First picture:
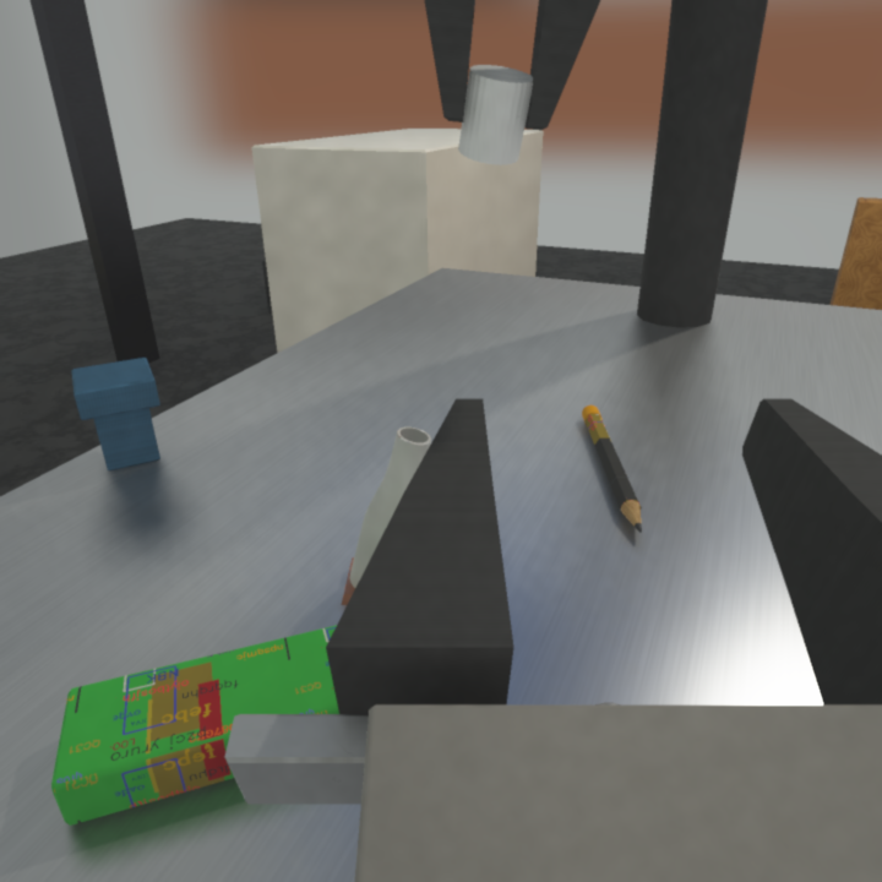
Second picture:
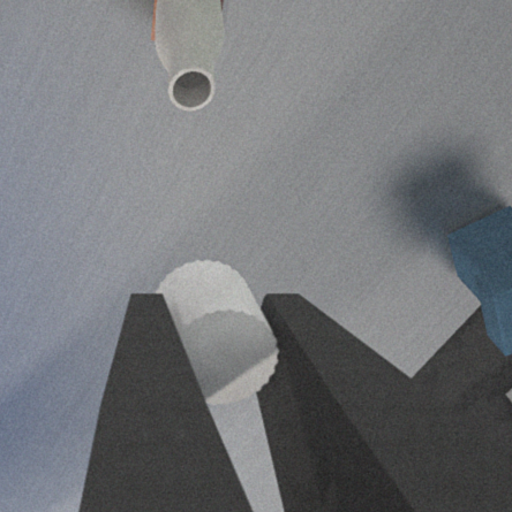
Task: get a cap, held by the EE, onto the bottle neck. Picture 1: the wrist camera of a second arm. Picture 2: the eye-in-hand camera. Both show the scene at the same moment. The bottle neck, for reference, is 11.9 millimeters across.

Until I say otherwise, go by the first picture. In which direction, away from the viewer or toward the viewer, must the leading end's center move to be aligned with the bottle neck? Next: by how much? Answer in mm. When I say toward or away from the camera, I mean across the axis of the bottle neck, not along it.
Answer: Toward, 1.1 mm
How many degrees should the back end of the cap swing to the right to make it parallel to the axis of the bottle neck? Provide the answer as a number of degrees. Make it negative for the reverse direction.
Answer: 5
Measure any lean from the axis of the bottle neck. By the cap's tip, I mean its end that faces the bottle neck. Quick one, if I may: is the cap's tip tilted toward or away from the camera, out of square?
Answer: Away
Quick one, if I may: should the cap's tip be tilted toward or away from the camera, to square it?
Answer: Toward
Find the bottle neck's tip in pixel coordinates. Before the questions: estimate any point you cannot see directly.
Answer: [414, 435]
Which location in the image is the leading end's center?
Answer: [488, 153]
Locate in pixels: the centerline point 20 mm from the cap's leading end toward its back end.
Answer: [502, 74]
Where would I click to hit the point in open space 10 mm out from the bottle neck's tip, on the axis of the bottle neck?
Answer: [421, 409]
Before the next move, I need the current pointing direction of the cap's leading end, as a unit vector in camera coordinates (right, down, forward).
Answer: [-0.13, 0.75, 0.64]
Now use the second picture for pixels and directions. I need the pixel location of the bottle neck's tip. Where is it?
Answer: [191, 89]
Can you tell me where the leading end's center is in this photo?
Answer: [201, 304]
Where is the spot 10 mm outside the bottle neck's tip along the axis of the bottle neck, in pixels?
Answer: [192, 106]
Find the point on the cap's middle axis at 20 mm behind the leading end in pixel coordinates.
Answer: [222, 358]
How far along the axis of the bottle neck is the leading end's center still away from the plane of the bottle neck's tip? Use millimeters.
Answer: 90.2 mm
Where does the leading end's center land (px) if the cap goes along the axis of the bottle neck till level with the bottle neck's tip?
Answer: [191, 93]
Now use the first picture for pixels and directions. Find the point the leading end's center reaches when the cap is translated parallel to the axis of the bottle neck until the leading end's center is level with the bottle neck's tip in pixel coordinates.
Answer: [414, 433]
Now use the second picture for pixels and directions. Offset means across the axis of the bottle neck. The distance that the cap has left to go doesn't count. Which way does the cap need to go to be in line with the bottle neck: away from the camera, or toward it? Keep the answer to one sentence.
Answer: It needs to go toward the camera.
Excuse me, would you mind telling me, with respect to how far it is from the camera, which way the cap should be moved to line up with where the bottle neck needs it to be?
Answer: Nearer the camera
